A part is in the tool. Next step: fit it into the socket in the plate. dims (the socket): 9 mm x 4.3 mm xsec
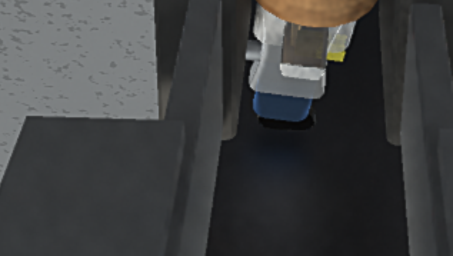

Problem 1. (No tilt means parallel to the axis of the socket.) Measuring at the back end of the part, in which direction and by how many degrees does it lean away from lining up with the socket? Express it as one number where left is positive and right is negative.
-3°
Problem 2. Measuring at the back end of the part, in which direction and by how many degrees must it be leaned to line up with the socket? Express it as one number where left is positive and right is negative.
+3°
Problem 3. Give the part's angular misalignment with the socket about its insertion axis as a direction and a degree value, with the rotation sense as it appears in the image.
clockwise 3 deg
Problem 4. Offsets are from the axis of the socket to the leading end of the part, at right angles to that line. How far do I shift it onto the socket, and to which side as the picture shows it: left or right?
1.1 mm to the right
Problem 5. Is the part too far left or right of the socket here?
left
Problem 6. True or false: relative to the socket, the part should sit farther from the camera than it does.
True
